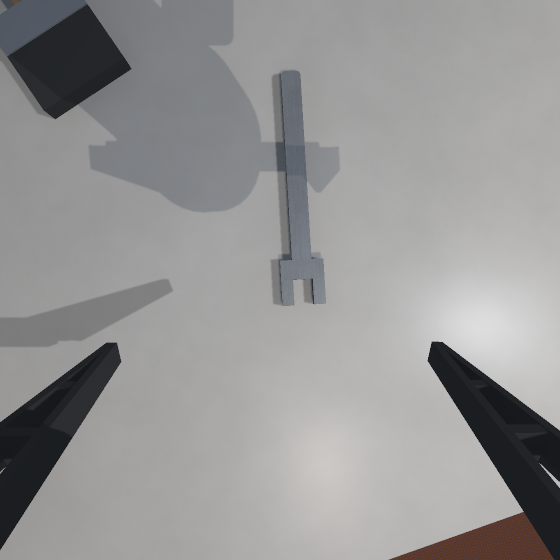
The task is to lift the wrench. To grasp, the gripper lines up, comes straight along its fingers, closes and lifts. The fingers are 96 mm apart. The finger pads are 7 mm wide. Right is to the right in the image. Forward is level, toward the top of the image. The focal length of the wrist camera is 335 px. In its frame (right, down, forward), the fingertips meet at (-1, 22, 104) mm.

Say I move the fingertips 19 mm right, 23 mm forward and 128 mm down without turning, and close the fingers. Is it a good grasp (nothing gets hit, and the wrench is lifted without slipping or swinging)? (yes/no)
yes

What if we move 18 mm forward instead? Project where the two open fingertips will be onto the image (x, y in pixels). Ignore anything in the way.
(120, 293) and (429, 293)

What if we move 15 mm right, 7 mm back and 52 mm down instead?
(203, 345) and (409, 345)

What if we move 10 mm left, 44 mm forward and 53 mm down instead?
(152, 235) and (356, 235)
